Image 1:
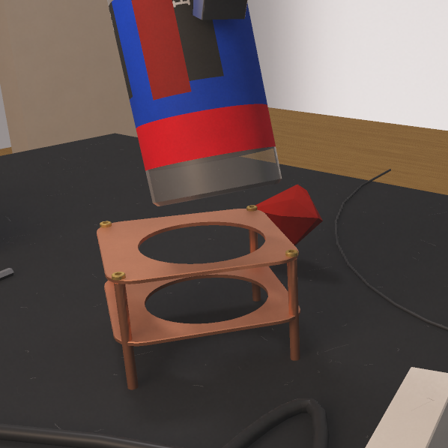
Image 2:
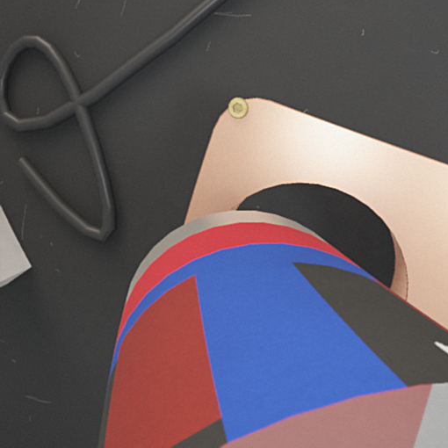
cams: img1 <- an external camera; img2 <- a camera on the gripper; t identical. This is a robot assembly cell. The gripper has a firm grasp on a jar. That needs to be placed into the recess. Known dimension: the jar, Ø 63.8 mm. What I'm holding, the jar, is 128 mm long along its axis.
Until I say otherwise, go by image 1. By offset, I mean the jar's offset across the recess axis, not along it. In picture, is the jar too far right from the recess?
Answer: Yes
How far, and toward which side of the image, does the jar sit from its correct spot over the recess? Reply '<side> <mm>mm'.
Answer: right 10mm
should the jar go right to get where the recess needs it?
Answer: no
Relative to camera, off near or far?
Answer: Near
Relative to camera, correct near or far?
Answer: Far
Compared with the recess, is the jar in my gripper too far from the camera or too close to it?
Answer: It's too close to the camera.
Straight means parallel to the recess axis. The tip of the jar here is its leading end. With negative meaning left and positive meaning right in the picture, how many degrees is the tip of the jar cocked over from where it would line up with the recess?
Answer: 8°
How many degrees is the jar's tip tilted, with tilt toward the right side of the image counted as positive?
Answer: 8°
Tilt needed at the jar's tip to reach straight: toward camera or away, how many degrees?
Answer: Away, 15°
